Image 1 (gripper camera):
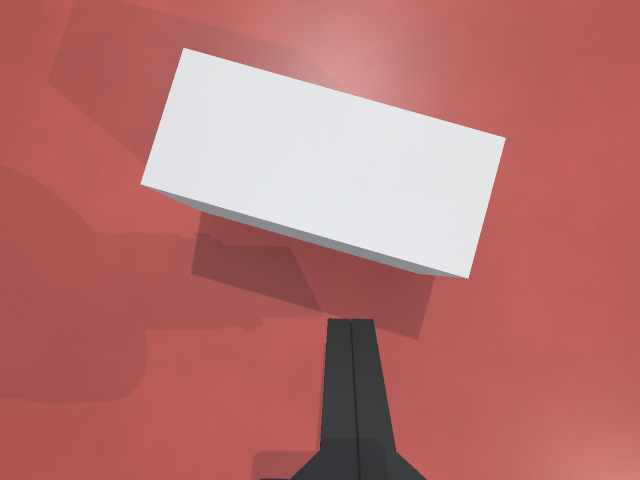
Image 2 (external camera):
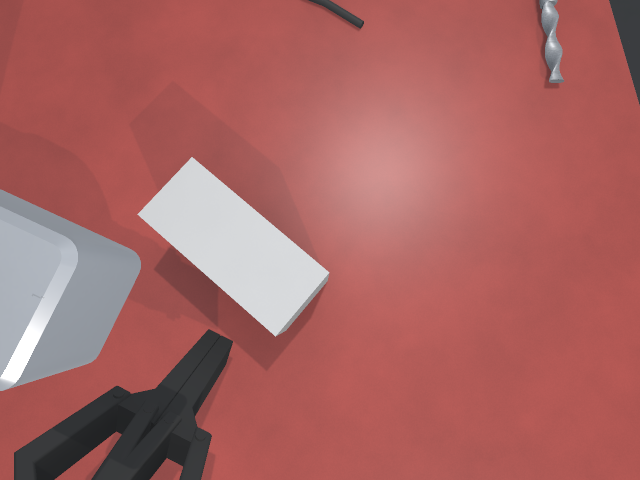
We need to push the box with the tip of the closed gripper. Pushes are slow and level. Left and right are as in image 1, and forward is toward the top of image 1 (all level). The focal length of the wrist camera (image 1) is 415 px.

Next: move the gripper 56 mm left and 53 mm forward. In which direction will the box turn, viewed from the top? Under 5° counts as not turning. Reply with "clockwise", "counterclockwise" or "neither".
clockwise

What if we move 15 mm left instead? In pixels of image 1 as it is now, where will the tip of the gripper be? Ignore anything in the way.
[306, 339]

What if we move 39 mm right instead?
[460, 339]

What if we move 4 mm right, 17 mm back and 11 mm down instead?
[356, 380]
